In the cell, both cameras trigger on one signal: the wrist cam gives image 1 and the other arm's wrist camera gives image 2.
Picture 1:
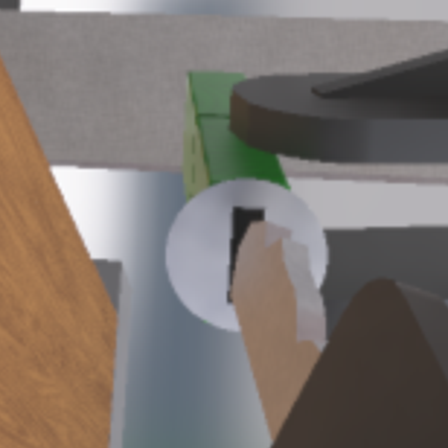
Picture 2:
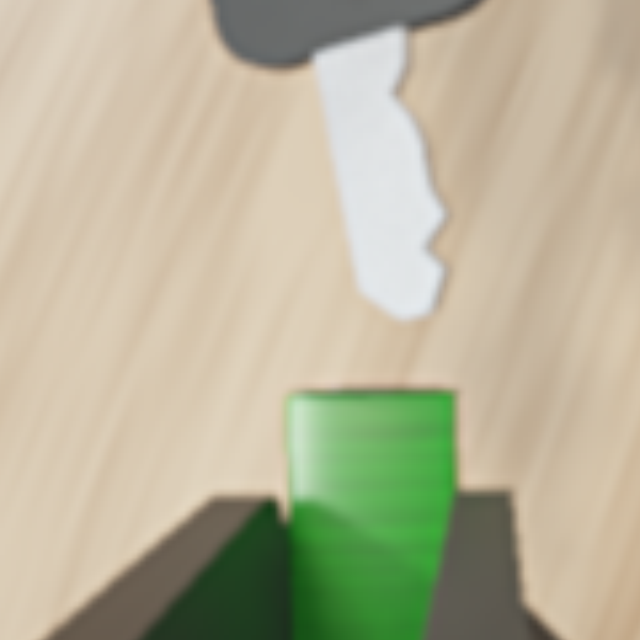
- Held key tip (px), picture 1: (257, 239)
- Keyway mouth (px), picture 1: (246, 255)
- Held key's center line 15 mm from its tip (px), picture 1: (292, 340)
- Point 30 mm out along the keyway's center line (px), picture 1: (283, 408)
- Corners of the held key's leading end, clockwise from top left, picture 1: (251, 222), (275, 231), (263, 255), (239, 247)
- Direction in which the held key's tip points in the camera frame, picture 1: [-0.01, -0.34, 0.94]
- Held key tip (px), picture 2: (419, 314)
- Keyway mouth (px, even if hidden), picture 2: (374, 394)
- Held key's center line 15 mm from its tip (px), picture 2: (383, 136)
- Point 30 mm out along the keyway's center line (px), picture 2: (371, 42)
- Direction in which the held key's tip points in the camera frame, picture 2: [0.20, 0.98, 0.07]
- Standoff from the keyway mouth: 6.4 mm
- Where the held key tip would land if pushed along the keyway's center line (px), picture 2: (420, 393)
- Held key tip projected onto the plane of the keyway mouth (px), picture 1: (250, 215)

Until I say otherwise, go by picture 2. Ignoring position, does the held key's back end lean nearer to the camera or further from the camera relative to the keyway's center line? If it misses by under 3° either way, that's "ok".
Nearer

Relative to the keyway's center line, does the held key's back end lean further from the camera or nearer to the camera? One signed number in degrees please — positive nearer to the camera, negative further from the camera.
4

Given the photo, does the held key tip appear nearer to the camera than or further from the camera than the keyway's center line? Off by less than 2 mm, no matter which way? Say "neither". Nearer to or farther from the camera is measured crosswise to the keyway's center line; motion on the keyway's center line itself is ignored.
neither

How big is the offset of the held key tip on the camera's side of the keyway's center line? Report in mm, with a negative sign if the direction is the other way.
0.5

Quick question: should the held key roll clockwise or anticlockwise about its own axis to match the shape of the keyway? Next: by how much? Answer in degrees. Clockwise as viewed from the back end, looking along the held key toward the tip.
20° anticlockwise

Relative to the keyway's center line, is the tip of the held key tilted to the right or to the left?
Right

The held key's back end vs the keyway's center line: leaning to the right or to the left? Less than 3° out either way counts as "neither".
Left

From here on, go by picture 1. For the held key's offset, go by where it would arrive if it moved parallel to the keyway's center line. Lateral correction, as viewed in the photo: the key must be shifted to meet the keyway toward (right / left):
Left
